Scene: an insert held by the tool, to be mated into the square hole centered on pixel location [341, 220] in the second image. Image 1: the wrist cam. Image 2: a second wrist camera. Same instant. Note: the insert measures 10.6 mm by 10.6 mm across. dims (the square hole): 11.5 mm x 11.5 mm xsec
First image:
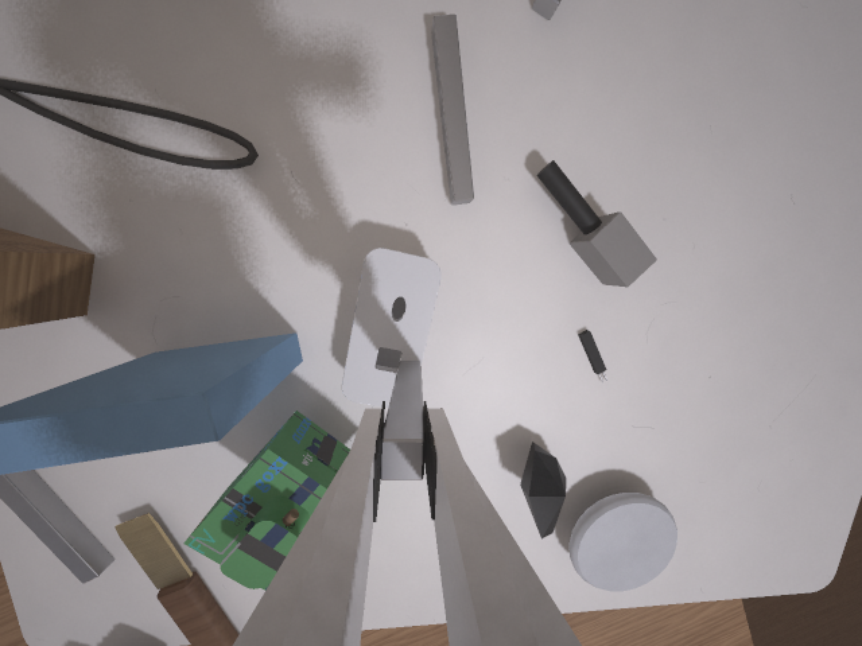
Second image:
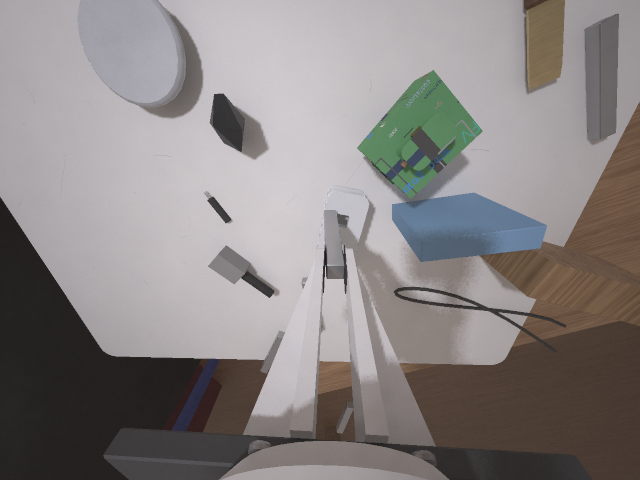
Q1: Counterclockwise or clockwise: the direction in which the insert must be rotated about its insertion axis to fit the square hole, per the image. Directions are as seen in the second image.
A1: clockwise

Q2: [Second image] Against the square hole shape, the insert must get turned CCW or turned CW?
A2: CW

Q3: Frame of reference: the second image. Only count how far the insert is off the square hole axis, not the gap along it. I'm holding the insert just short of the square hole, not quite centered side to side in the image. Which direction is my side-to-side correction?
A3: Rightward.

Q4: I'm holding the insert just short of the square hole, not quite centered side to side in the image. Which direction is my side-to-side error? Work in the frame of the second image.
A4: Leftward.

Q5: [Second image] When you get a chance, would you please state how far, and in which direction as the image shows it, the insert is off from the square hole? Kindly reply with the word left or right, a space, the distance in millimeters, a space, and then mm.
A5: left 10.1 mm

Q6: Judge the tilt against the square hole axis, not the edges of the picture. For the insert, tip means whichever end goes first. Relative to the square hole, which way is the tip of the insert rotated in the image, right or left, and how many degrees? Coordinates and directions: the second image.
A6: Left, 2 degrees

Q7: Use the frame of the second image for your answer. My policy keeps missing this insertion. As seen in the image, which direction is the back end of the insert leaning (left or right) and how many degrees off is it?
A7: Right, 2 degrees

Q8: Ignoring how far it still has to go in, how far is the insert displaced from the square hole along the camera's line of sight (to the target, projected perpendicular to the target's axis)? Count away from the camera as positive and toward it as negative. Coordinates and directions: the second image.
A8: -6.2 mm

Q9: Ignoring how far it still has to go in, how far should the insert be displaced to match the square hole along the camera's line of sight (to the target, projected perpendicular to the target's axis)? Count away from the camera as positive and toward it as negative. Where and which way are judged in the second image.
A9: +6.2 mm

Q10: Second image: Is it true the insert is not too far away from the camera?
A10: Yes

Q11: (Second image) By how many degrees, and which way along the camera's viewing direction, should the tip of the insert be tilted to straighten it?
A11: 5° away from the camera
